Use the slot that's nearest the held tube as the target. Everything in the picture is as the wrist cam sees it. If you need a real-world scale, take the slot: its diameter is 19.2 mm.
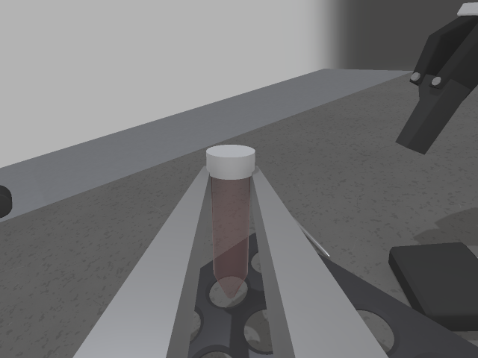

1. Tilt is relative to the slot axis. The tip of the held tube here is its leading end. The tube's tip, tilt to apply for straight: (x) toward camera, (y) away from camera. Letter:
y
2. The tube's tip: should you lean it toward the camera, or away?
away
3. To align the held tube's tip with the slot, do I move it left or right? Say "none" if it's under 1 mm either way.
none
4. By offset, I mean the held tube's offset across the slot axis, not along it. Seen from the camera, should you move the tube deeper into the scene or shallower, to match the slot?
Deeper
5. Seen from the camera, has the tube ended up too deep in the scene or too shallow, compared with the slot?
Too shallow
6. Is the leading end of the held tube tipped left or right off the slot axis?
left
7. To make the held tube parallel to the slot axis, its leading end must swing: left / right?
right
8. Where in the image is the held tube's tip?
(230, 295)
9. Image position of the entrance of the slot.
(227, 289)
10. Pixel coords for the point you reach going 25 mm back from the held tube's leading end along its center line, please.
(230, 251)
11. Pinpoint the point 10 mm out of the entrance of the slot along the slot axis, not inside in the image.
(224, 274)
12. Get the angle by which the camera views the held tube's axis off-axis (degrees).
47
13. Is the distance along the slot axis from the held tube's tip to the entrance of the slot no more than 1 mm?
yes
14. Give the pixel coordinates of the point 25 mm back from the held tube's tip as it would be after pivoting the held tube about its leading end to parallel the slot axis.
(220, 256)
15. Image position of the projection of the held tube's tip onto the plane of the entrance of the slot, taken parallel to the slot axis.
(230, 296)
